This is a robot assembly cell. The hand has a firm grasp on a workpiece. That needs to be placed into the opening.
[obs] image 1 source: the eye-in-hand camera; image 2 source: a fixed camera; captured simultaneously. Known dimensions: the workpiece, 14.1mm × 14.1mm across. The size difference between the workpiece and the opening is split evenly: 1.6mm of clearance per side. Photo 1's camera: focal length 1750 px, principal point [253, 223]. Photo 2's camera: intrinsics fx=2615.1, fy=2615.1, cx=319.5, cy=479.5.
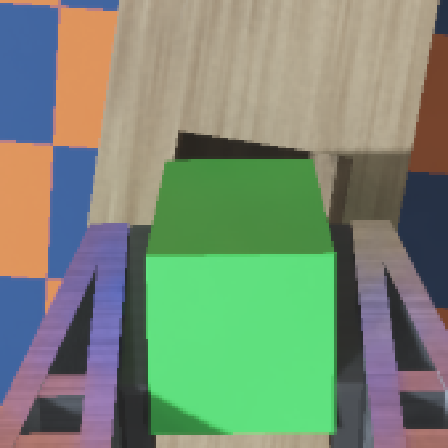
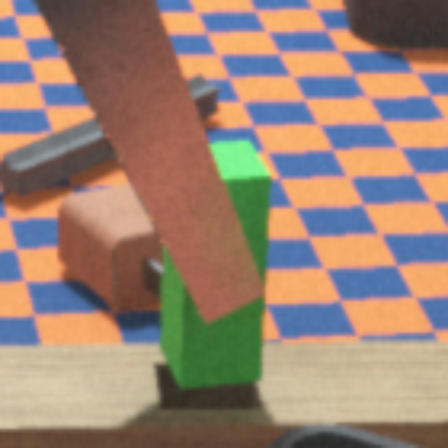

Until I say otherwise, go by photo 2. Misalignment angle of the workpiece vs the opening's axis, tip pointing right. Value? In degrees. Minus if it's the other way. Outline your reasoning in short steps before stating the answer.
Tip at [210, 365]
30 mm back along its center line: [216, 204]
If it were straight, that would be at [216, 203]
The difference has a component of 0.6 px right
At about 6.08 px/mm, that's 0.6 / 6.08 = 0.1 mm
Its back end leans asin(0.1 / 30) = 0° that way
Answer: 0

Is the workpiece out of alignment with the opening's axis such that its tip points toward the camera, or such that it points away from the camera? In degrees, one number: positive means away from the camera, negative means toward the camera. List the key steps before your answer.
Tip at [210, 365]
30 mm back along its center line: [216, 204]
If it were straight, that would be at [216, 203]
The difference has a component of 1.6 px toward the camera
At about 2.46 px/mm, that's 1.6 / 2.46 = 0.7 mm
Its back end leans asin(0.7 / 30) = 1° that way, so its tip points away from the camera
Answer: 1

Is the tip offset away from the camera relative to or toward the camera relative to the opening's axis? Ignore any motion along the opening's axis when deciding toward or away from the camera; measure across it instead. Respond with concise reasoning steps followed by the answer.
Photo 2: tip at [210, 365], opening at [207, 385]
Photo 1: tip at [240, 230], opening at [251, 229]
Let g be the gap along the axis, d the offset away from photo 2's camera, and s the offset to the right in photo 2
s ≈ 0.3 mm
In photo 2 it looks 3.4 mm out along the axis: 0.89 g + 0.46 d = 3.4
In photo 1 it looks -1.1 mm across the axis (right is positive): -0.98 d + 0.21 s = -1.1
Solving: g = 3.2 mm, d = 1.2 mm
Answer: Away

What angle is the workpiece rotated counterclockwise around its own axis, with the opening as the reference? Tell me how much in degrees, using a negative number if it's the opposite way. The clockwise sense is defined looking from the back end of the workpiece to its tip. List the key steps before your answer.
Across its tip, its midline runs from [170, 369] to [250, 361]
Matched to the opening, that would run from [169, 365] to [251, 364]
So it's rolled about 10° counterclockwise
Answer: 10

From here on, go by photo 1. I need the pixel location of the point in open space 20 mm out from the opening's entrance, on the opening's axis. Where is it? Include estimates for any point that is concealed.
[248, 281]

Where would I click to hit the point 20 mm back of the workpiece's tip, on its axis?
[240, 284]

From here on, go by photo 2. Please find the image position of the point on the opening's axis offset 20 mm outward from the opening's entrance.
[211, 279]

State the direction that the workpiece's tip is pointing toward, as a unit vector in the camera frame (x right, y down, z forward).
[-0.06, 0.86, 0.51]

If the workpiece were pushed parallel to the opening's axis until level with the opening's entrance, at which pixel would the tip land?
[209, 382]

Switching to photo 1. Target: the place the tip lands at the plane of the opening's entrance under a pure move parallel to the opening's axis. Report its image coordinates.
[240, 223]
